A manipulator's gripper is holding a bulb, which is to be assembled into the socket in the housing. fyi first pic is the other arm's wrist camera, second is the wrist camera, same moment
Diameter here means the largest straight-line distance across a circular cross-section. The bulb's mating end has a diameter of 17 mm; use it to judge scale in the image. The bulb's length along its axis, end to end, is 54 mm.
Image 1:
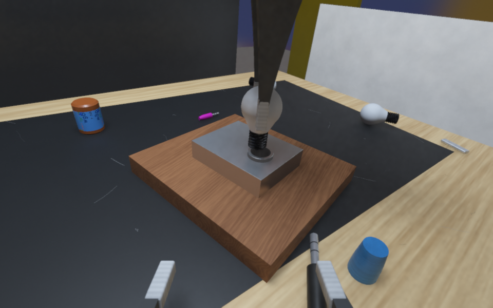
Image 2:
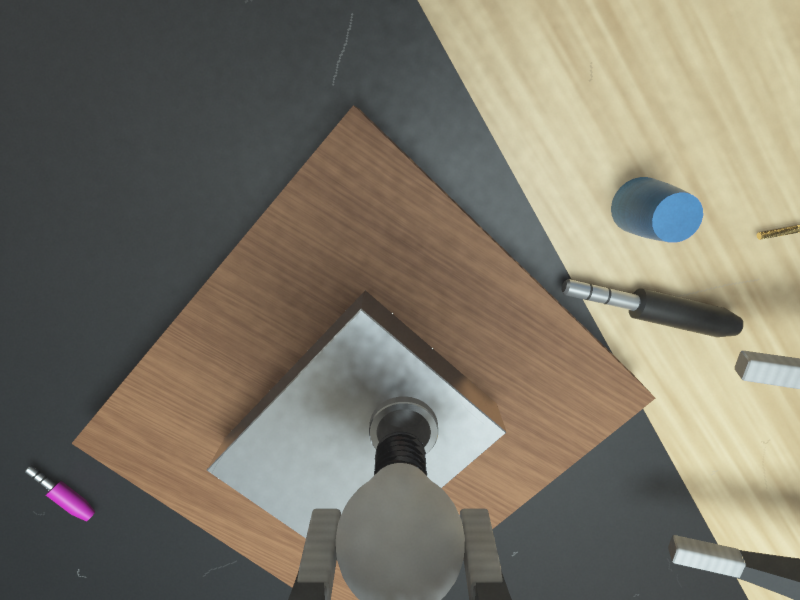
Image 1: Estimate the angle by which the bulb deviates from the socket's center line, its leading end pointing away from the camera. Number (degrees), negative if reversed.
0

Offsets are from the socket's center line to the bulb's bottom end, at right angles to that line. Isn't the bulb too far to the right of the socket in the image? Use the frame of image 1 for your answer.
No
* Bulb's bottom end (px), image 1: [257, 145]
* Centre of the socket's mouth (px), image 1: [260, 151]
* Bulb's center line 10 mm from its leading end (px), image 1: [258, 136]
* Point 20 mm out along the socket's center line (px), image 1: [263, 132]
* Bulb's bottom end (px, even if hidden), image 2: [400, 451]
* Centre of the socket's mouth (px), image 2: [403, 432]
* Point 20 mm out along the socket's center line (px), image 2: [403, 471]
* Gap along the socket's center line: 5 mm
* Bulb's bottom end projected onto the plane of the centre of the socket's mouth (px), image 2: [400, 442]
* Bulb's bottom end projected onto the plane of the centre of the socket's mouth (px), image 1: [256, 150]

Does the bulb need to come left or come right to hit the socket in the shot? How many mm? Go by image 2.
Right, 1 mm

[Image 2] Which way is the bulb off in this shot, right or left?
It's off to the left.

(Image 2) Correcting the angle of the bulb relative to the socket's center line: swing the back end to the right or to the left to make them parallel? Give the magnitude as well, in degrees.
0°
